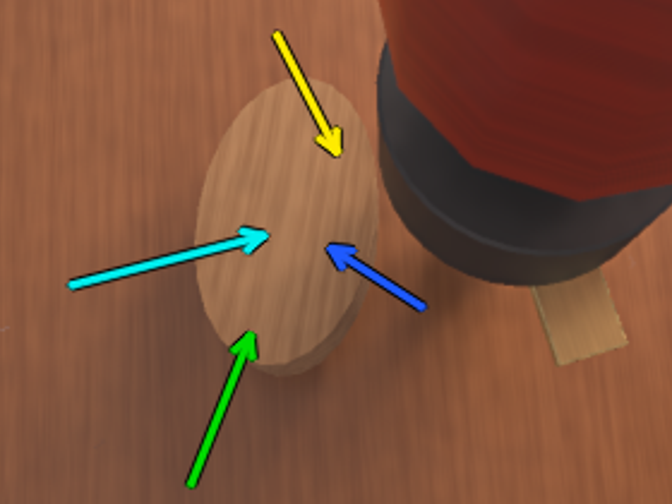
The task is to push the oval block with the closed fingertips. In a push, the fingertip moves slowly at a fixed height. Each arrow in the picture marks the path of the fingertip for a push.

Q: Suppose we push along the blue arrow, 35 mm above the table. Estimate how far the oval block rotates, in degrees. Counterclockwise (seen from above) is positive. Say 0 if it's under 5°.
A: 0
